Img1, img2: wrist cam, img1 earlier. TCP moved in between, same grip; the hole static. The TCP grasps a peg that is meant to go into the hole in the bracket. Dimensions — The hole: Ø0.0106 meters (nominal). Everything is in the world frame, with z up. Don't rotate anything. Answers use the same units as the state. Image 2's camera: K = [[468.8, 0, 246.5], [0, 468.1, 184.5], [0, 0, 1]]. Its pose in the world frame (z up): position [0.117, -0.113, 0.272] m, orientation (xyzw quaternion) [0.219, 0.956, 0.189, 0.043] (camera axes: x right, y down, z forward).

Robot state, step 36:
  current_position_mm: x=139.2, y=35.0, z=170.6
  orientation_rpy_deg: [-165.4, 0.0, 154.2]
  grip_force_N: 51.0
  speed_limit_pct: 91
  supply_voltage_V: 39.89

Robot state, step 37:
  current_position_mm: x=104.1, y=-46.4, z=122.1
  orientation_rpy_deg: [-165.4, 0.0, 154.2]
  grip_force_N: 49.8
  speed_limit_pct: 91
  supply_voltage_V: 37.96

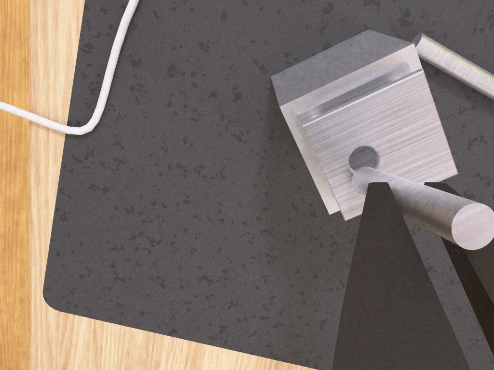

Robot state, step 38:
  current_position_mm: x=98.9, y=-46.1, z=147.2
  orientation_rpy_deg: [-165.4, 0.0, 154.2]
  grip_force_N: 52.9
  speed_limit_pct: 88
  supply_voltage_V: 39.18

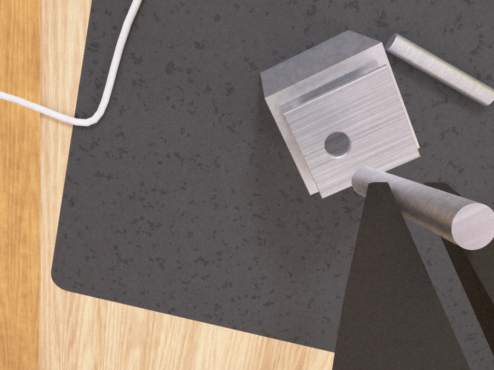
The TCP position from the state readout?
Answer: x=98.9, y=-46.1, z=147.2
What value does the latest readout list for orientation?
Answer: [-165.4, 0.0, 154.2]
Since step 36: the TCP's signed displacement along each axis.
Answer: x=-40.3, y=-81.1, z=-23.4
